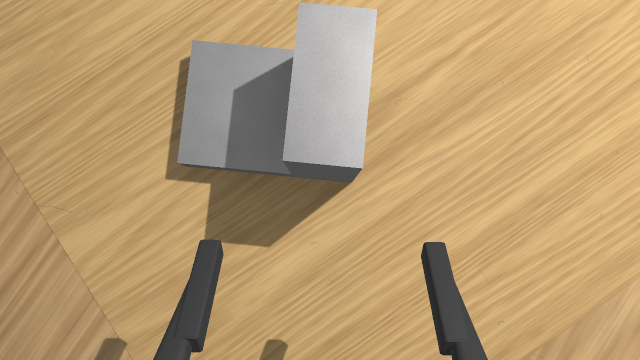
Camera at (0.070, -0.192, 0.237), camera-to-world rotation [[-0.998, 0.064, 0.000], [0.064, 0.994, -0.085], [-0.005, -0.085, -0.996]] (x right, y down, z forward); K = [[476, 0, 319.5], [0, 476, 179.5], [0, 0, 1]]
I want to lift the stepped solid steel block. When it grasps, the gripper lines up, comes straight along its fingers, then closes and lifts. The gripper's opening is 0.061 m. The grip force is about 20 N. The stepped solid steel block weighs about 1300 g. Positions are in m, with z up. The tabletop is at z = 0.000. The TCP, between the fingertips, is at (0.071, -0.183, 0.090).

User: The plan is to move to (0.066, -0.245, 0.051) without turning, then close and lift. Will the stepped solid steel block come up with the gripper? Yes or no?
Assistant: Yes

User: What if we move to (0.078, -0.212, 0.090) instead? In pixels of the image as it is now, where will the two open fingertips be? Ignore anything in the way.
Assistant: (194, 156) and (390, 158)

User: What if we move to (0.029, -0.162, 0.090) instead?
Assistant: (361, 308) and (563, 310)

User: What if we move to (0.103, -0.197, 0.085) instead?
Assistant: (123, 209) and (314, 211)

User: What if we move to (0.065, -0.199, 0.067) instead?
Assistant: (250, 196) and (420, 198)

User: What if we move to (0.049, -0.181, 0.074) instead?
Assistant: (295, 245) and (475, 247)
